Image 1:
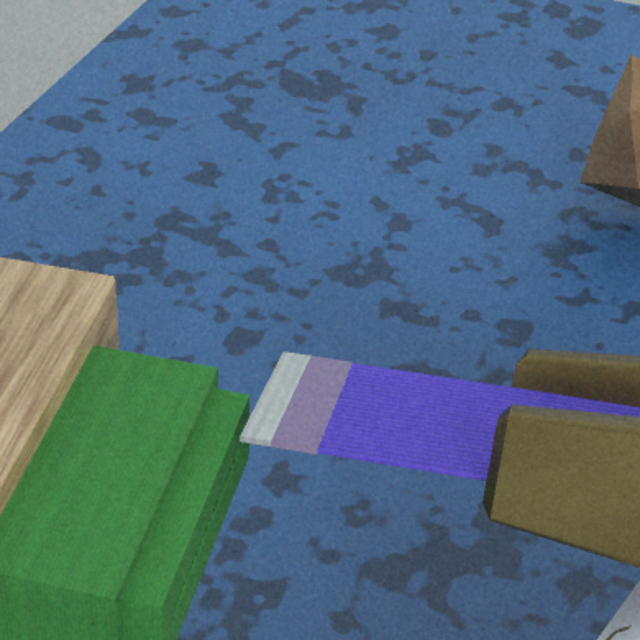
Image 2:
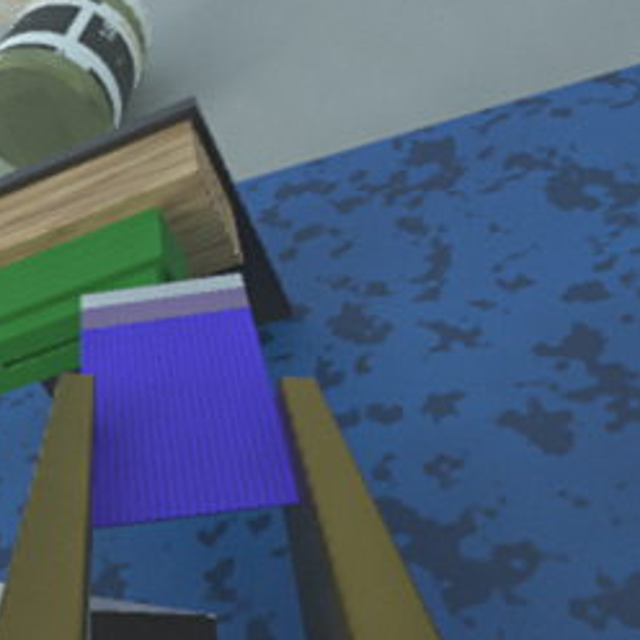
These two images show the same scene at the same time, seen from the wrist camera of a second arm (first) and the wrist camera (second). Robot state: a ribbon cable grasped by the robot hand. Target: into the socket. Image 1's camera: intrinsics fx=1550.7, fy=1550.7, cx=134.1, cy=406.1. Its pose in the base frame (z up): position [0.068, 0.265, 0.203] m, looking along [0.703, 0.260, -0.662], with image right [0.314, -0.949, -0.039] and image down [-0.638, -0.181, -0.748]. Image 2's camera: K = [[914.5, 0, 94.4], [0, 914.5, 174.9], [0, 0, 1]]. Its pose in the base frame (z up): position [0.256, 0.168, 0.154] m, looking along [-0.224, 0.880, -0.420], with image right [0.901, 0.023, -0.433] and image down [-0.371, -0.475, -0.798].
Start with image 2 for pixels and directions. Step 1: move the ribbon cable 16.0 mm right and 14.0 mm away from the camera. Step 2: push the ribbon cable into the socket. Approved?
Not yet. That move goes the wrong way. Swing the ribbon cable's back end 2° left, pivoting on its tip. Turn it 17° counterclockwise, as seen from its back end. Shift the ribbon cable 16.0 mm left and 14.0 mm away from the camera. Then push it straight in.
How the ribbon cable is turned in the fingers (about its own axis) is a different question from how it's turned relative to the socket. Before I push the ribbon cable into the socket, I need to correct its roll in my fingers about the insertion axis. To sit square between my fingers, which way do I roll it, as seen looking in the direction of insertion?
Clockwise
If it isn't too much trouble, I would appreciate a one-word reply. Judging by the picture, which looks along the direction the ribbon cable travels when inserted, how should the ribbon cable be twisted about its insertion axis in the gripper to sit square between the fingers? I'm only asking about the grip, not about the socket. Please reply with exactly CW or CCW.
CW
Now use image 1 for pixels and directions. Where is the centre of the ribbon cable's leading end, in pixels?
(262, 393)
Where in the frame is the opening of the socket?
(209, 525)
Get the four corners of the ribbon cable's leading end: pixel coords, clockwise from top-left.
(282, 352), (282, 357), (240, 440), (240, 434)
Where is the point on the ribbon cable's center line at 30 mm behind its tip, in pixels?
(486, 429)
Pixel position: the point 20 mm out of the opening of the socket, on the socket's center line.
(362, 557)
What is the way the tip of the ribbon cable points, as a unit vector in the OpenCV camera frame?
[-0.96, -0.16, 0.23]
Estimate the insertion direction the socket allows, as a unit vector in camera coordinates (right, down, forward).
[-0.95, -0.18, 0.26]
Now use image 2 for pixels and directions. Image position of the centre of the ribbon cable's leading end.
(160, 286)
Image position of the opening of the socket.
(73, 341)
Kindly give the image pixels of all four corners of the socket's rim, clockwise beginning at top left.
(4, 364), (142, 313), (145, 318), (7, 368)
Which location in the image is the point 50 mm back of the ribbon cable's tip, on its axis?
(189, 503)
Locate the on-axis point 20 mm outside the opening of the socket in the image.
(68, 416)
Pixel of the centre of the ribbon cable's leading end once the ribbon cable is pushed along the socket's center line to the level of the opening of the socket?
(160, 281)
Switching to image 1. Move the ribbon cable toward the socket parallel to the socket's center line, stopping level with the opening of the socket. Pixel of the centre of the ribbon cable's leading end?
(251, 391)
